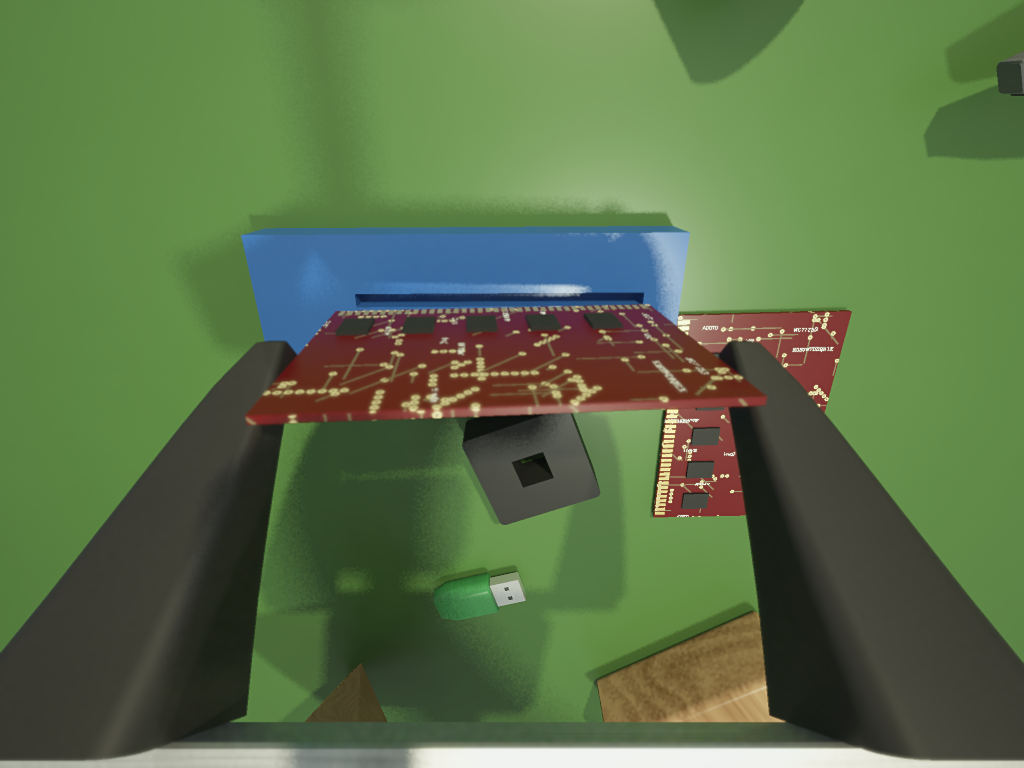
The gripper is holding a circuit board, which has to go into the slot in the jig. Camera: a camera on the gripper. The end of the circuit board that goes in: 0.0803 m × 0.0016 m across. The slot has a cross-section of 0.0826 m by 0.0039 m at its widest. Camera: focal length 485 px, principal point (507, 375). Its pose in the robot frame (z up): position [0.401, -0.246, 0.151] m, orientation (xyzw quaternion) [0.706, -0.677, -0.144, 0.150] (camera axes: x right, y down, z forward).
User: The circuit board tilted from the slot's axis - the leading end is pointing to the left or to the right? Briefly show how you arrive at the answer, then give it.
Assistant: Leading end at (496, 310)
50 mm back along its center line: (513, 396)
If it were straight, that would be at (489, 397)
The difference has a component of 24.2 px to the right
At about 6.15 px/mm, that's 24.2 / 6.15 = 3.9 mm
Its rear end leans asin(3.9 / 50) = 4° that way, so its leading end points to the left
Final answer: left

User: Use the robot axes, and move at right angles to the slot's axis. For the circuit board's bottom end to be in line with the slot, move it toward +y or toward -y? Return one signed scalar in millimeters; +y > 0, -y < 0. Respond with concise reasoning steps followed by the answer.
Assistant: Move to the right ≈ 0.6 mm, along [0.04, -1.00, 0.00]
Move toward the bottom of the picture ≈ 1.4 mm, along [-1.00, -0.04, 0.00]
y: 0.6 × -1.0 + 1.4 × -0.04 = -0.7 mm
Final answer: -0.7

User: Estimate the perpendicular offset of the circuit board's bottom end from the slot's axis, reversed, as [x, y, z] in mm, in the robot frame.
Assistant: [-1.3, -0.7, 0.0]

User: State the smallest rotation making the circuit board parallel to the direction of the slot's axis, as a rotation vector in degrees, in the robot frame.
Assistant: [-5, 0, 0]

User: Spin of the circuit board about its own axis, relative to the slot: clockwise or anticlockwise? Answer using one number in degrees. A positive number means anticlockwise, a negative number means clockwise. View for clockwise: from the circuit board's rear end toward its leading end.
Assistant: 0

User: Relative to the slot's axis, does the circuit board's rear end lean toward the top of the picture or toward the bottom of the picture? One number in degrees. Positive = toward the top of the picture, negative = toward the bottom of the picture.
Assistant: 0

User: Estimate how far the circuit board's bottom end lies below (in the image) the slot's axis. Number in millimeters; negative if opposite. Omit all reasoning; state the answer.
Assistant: -1.4

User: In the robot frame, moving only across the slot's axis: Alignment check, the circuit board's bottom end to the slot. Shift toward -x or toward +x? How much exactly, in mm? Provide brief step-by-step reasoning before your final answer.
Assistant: Move to the right ≈ 0.6 mm, along [0.04, -1.00, 0.00]
Move toward the bottom of the picture ≈ 1.4 mm, along [-1.00, -0.04, 0.00]
x: 0.6 × 0.04 + 1.4 × -1.0 = -1.4 mm
Final answer: -x, 1.4 mm
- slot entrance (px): (499, 299)
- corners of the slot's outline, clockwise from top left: (354, 294), (644, 292), (642, 305), (356, 307)
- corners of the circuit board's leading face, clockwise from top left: (343, 310), (642, 304), (641, 310), (344, 316)
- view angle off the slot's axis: 15°
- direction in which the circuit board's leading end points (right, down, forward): [-0.08, -0.40, 0.91]
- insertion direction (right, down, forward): [0.00, -0.41, 0.91]
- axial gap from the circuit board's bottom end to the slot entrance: 15.4 mm
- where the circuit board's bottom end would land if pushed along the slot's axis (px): (497, 295)
